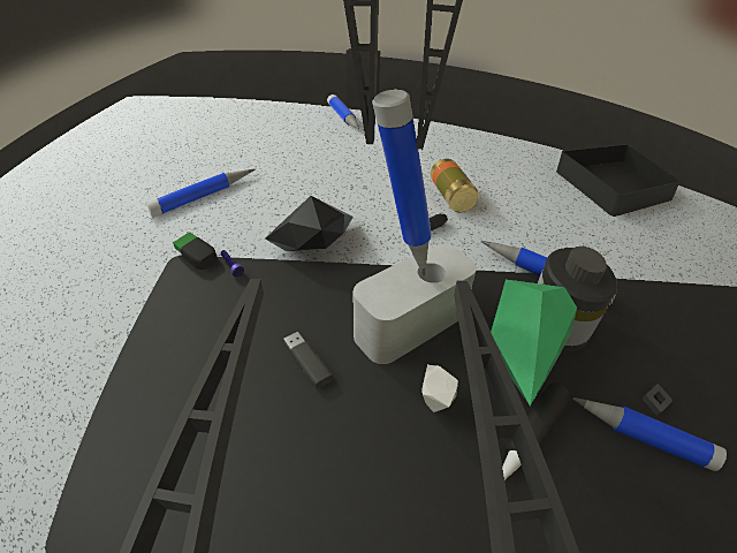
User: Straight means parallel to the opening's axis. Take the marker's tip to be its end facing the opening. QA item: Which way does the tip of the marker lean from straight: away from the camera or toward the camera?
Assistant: The tip leans 9° away from the camera.
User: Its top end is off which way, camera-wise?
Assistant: Toward the camera.
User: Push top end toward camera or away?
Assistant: away
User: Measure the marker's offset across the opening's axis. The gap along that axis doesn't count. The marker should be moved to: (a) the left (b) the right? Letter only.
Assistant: b
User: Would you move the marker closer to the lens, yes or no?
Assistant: No
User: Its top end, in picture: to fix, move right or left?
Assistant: right
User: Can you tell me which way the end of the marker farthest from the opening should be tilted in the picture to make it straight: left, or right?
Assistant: Right
